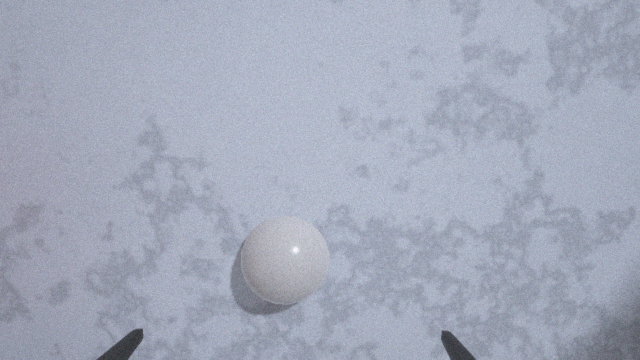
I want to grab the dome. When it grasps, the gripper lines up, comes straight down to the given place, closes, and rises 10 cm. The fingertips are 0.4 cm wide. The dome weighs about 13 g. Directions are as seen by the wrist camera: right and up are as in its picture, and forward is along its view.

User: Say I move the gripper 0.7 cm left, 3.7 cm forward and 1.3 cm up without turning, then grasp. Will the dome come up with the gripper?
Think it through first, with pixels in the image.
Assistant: Open fingertips: (167, 269) and (397, 270)
Their height above the table: 1.4 cm
Way in: clear.
The fingers overlap it by 0.8 cm from their tips.
They meet a corner or a slope.
That's too steep for friction to hold.
Answer: No

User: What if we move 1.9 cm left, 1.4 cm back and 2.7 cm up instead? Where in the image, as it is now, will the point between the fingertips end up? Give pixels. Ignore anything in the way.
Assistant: (229, 268)

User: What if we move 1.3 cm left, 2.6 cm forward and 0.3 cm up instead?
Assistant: (267, 299)

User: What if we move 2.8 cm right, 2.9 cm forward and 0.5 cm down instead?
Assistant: (360, 315)

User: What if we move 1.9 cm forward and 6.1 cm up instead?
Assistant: (295, 163)

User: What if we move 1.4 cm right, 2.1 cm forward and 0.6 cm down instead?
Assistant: (329, 326)

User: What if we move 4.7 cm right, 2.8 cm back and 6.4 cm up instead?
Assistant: (454, 147)
